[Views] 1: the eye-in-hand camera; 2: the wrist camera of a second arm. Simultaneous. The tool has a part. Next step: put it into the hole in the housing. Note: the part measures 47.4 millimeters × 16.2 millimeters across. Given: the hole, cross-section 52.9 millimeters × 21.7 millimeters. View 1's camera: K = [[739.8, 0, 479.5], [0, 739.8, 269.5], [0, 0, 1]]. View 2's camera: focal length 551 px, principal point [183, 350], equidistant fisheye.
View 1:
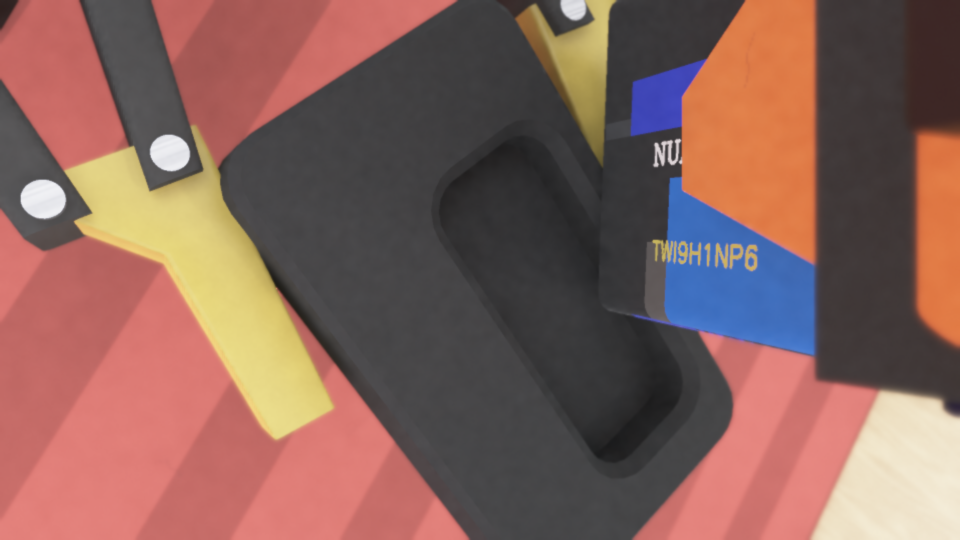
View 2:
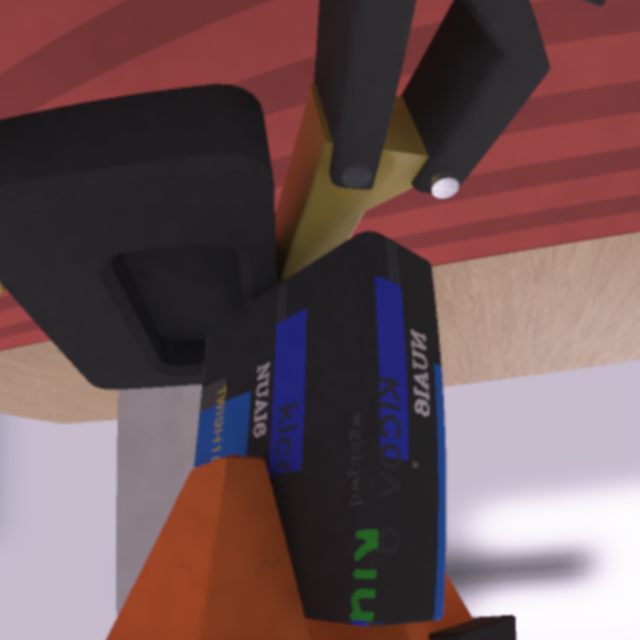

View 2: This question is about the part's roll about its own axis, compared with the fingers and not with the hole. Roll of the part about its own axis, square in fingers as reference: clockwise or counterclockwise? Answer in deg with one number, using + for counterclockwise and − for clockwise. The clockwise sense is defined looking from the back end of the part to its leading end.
0

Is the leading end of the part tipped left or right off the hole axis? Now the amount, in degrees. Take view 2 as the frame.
7° right

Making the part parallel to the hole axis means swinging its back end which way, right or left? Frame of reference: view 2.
Right

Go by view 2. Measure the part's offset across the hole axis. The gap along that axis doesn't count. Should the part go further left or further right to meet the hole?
left

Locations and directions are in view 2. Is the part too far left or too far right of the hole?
right

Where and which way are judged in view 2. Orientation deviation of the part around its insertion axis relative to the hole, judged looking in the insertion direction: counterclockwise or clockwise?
clockwise

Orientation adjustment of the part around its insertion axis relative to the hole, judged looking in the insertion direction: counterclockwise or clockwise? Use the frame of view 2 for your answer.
counterclockwise

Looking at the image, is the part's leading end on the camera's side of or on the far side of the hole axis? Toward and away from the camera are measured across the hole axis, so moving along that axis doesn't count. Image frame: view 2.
Camera's side
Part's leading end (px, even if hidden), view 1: [647, 158]
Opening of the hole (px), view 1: [578, 304]
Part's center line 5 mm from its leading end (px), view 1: [665, 156]
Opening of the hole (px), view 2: [191, 325]
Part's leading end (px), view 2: [306, 301]
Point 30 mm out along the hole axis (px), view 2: [195, 473]
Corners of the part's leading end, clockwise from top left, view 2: [205, 330], [367, 226], [434, 264], [265, 350]
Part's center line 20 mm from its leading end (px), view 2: [304, 408]
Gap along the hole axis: 2.6 mm
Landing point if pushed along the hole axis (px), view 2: [305, 288]
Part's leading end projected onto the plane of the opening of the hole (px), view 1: [636, 161]

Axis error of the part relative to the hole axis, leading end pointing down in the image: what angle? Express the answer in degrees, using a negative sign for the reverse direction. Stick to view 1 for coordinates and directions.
-3

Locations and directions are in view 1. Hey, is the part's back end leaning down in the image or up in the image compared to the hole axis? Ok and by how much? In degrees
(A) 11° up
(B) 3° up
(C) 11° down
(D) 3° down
D
